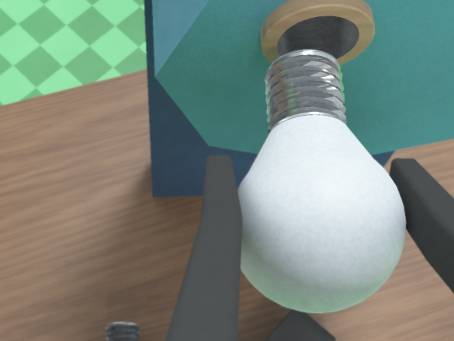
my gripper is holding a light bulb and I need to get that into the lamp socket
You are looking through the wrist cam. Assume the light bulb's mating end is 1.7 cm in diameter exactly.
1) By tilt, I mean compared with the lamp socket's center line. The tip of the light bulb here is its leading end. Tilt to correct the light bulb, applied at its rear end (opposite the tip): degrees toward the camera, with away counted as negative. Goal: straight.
-5°
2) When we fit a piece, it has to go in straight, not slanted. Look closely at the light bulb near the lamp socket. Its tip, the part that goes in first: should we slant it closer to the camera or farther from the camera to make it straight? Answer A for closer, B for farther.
A
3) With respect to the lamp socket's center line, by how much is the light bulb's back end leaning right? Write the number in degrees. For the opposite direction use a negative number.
-2
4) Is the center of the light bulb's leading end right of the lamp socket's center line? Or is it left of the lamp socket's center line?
left
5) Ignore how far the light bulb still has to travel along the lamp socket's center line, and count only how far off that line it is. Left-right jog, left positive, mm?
-4 mm
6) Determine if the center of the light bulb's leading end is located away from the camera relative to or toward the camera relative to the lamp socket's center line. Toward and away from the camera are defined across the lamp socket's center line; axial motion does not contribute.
toward
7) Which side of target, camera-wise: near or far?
Near.
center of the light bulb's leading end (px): [302, 71]
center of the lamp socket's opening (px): [317, 41]
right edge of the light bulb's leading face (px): [337, 66]
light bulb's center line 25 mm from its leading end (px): [310, 170]
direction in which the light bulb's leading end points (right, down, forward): [0.00, -0.91, 0.41]
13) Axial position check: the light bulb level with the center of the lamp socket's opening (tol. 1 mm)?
no
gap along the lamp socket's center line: 8 mm
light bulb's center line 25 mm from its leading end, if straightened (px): [315, 174]
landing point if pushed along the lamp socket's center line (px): [298, 42]
